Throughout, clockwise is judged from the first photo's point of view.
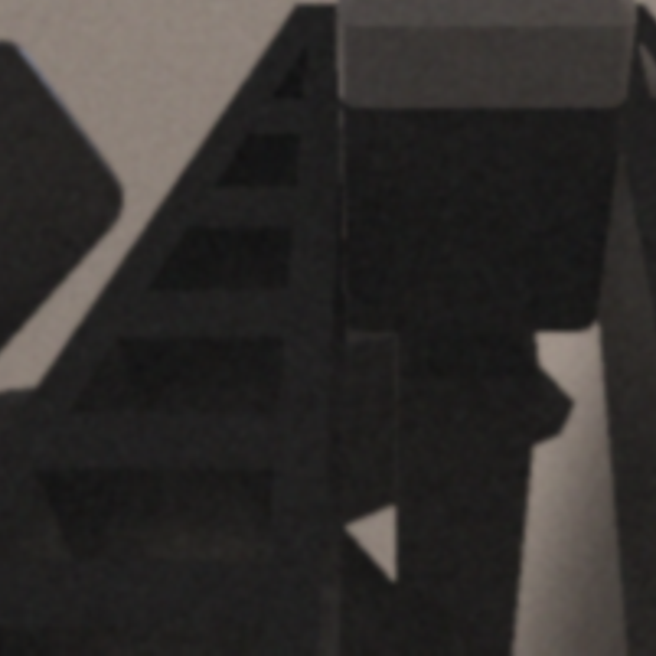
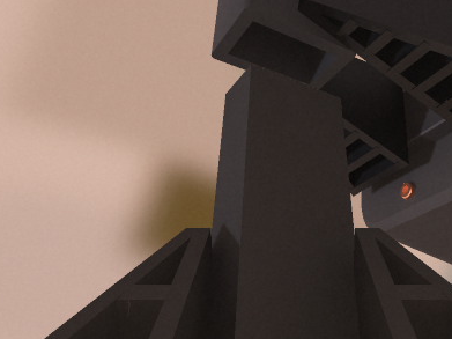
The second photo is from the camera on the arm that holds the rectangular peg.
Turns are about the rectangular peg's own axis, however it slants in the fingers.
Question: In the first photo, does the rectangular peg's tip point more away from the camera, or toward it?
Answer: toward
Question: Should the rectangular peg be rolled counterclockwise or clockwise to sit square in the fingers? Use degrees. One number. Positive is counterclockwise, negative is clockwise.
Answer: -31
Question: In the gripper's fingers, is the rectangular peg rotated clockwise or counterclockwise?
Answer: counterclockwise
